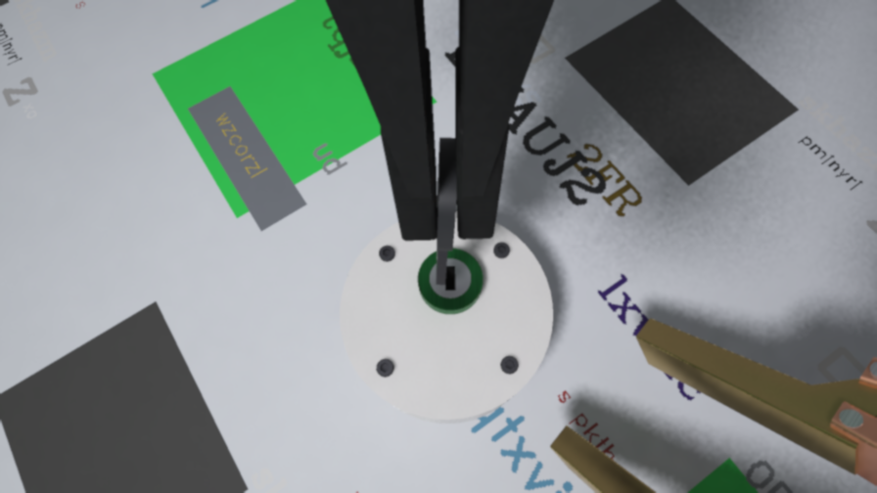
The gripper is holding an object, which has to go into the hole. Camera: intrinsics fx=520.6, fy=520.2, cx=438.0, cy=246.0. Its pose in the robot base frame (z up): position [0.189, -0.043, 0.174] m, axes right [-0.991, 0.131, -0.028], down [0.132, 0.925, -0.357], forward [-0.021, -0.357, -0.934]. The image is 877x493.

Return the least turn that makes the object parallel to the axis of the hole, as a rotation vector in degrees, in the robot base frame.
[-9, 4, 0]
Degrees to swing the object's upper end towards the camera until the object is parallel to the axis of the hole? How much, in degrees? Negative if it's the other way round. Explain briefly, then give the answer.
If it were straight, the object would be seen about 17° from end-on
It's seen about 27° from end-on
Its upper end leans 27 - 17 = 10° farther from the camera, so its tip points closer to the camera
Answer: 10
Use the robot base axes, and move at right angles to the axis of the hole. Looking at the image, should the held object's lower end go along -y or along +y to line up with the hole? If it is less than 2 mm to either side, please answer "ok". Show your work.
Move right ≈ 3.2 mm, along [-1.00, 0.09, 0.00]
Move farther from the camera ≈ 3.5 mm, along [-0.09, -1.00, 0.00]
y: 3.2 × 0.09 + 3.5 × -1.0 = -3.2 mm
Answer: -y
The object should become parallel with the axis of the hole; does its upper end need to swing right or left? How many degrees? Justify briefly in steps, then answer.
Tip at (440, 278)
50 mm back along its center line: (447, 175)
If it were straight, that would be at (434, 209)
The difference has a component of 14.0 px right
At about 4.52 px/mm, that's 14.0 / 4.52 = 3.1 mm
Its upper end leans asin(3.1 / 50) = 4° that way, so its tip points left
Answer: Left, 4 deg
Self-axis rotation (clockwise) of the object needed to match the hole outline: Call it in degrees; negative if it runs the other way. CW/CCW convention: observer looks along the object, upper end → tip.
-2
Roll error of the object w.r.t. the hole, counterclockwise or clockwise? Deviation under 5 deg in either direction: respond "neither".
neither
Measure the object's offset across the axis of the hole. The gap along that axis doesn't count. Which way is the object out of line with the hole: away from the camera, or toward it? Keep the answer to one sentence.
It is out of line toward the camera.
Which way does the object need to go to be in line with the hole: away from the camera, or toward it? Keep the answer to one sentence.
It needs to go away from the camera.
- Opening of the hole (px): (450, 278)
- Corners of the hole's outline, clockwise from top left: (444, 266), (455, 265), (455, 290), (445, 290)
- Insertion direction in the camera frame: [0.03, 0.36, 0.93]
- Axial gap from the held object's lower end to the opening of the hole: 11.9 mm
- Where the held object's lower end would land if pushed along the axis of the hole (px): (441, 288)
